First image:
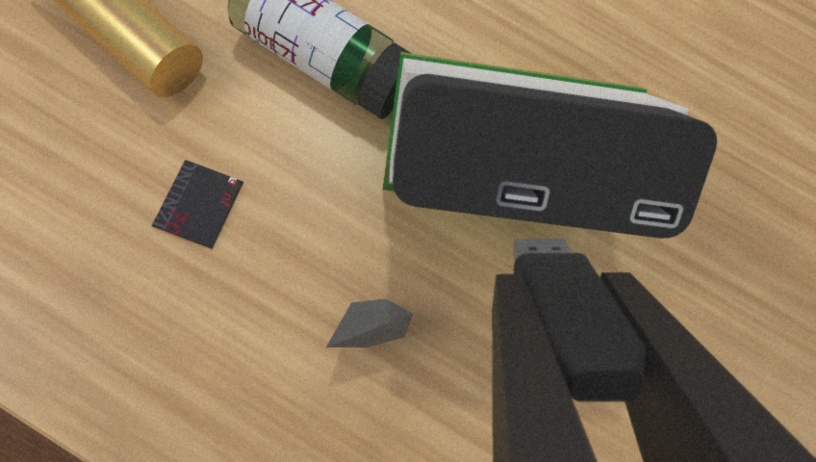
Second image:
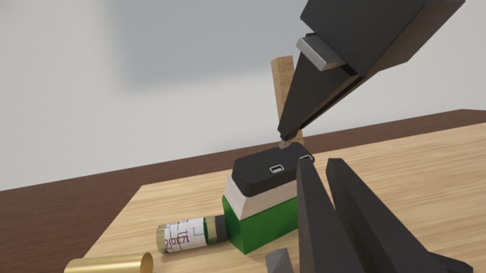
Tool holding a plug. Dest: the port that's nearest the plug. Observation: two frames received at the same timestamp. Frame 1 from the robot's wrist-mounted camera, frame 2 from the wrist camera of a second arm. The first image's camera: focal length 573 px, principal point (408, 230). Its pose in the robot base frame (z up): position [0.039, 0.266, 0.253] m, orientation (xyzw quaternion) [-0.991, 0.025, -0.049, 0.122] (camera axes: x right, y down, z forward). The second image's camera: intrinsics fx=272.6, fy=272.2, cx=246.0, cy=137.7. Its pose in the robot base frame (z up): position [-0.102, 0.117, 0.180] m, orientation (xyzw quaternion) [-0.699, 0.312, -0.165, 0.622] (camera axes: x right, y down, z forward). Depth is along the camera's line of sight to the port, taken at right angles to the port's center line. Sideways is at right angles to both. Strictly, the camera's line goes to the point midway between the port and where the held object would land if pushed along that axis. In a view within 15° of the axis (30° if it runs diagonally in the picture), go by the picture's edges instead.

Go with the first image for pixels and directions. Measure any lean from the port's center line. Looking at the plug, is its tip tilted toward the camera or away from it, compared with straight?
toward

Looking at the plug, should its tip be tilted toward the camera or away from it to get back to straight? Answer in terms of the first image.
away

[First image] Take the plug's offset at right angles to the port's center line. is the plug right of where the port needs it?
no

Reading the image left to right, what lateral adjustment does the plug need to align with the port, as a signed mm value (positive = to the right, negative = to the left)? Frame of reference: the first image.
+3.4 mm

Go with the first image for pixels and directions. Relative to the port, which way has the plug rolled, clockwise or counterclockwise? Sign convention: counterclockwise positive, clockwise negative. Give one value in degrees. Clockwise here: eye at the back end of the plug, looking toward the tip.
8.4

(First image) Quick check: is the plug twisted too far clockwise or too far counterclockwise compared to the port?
counterclockwise

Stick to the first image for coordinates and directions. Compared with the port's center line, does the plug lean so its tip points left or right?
Right

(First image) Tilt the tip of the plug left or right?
Left
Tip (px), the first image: (538, 247)
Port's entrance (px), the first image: (522, 196)
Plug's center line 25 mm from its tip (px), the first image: (564, 300)
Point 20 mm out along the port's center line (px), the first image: (537, 219)
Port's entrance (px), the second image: (276, 168)
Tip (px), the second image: (284, 145)
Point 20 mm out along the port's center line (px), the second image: (281, 155)
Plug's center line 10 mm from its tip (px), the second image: (287, 138)
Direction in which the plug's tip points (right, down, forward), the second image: [-0.19, 0.72, 0.67]
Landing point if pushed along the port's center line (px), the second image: (275, 170)
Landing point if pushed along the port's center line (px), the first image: (511, 200)

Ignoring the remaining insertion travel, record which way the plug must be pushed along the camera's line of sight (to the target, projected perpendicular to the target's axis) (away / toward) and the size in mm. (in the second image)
Away, 3.4 mm

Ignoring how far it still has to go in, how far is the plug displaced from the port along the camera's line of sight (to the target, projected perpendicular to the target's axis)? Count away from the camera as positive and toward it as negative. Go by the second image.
-3.4 mm
